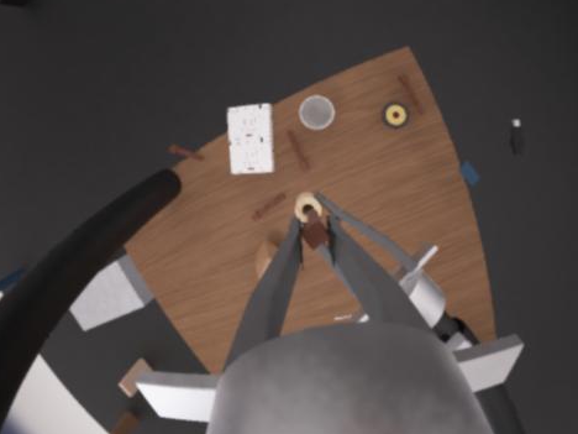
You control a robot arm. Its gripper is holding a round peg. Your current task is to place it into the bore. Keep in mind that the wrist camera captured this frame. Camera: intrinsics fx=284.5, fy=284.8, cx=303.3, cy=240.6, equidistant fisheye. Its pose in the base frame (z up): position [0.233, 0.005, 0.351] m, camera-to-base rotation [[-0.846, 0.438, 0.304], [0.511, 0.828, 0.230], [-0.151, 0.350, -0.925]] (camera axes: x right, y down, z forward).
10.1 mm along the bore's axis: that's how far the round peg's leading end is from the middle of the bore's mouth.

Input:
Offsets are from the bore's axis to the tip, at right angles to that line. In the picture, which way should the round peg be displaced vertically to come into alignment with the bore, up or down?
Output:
Up

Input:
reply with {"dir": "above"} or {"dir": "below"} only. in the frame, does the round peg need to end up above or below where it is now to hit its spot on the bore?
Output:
{"dir": "above"}
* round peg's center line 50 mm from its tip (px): (314, 227)

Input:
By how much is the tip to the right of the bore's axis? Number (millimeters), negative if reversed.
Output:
+3.8

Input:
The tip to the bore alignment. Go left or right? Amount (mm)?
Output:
left, 3.8 mm
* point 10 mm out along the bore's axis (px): (308, 211)
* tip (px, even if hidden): (312, 214)

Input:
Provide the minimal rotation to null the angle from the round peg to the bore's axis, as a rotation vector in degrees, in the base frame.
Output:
[1, -1, 0]
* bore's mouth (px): (308, 210)

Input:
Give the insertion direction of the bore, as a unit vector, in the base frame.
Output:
[0.19, 0.02, -0.98]
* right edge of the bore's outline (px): (314, 210)
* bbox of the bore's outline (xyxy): [301, 203, 314, 216]
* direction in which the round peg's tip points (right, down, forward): [0.01, -0.26, 0.96]
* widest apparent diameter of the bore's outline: 13 px
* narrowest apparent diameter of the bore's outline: 12 px
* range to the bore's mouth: 25.5 cm
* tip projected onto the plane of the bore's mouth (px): (312, 212)
